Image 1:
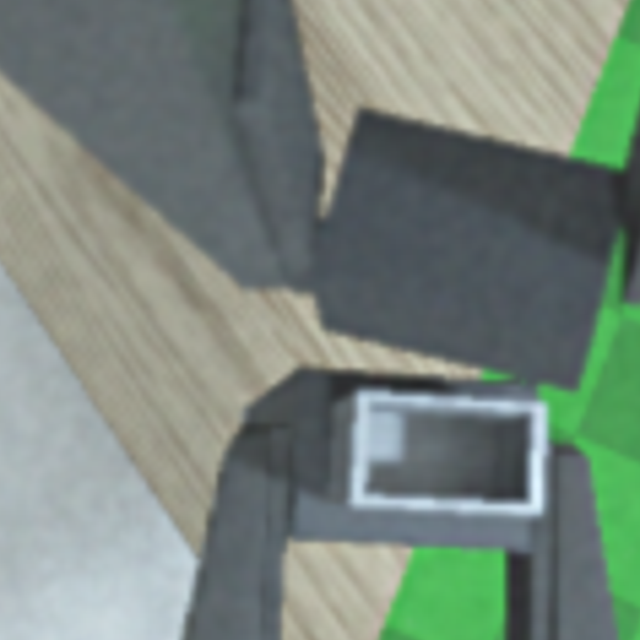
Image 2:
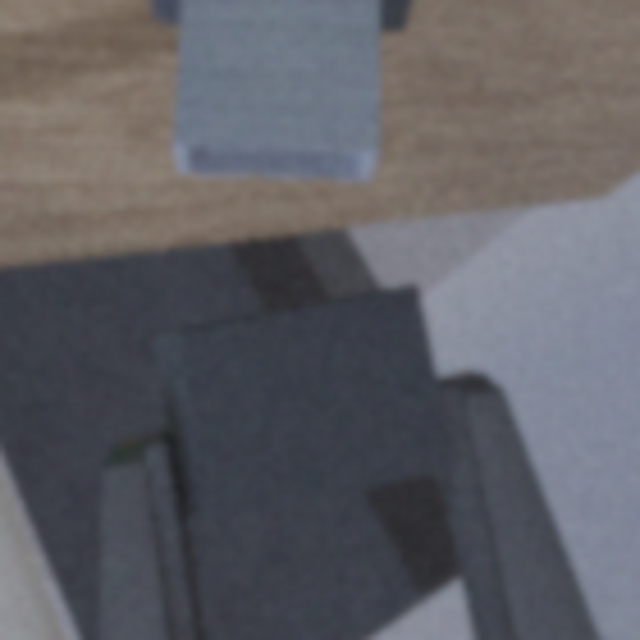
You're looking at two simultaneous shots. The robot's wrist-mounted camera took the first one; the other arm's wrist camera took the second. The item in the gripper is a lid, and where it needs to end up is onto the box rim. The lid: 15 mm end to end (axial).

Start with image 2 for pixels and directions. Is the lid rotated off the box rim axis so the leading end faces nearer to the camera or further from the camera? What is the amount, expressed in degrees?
8.6 degrees nearer
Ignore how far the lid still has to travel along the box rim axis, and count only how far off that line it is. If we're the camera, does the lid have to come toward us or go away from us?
toward us
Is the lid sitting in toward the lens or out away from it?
out
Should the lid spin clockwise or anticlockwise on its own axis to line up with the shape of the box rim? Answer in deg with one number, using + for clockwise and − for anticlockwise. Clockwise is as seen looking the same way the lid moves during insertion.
-12.4
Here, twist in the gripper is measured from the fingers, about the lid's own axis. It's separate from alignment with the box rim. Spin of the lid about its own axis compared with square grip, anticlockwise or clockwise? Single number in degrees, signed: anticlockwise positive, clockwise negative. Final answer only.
-12.4
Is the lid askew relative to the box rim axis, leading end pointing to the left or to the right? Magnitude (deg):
12.4 degrees left
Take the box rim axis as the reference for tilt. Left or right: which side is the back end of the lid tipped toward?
Right
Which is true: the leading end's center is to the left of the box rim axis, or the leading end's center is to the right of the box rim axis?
Right
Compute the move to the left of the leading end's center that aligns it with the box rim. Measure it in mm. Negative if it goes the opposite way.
1.0
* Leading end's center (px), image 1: (470, 283)
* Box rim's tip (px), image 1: (450, 452)
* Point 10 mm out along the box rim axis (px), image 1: (476, 447)
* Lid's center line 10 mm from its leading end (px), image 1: (471, 244)
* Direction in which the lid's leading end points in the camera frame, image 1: [0.00, 0.33, 0.94]
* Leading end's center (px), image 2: (282, 309)
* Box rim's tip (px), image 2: (275, 163)
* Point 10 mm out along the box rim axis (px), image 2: (271, 285)
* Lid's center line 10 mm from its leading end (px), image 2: (303, 427)
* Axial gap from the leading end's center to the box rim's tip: 9.6 mm
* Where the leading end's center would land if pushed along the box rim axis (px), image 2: (285, 201)
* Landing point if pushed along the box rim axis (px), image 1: (445, 299)
